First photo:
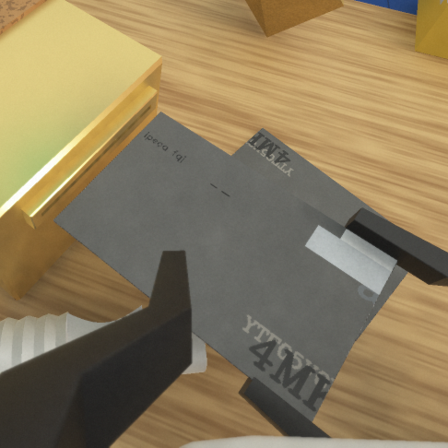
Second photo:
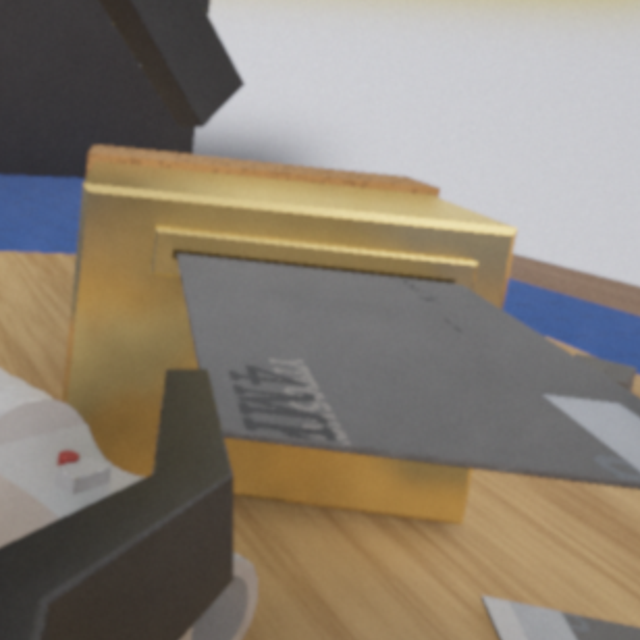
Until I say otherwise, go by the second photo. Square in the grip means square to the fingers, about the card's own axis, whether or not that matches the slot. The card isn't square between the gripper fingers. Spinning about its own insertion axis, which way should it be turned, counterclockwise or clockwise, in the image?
counterclockwise
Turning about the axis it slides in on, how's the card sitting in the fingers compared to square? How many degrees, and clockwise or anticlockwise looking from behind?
7 degrees clockwise
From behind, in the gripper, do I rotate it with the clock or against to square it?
against
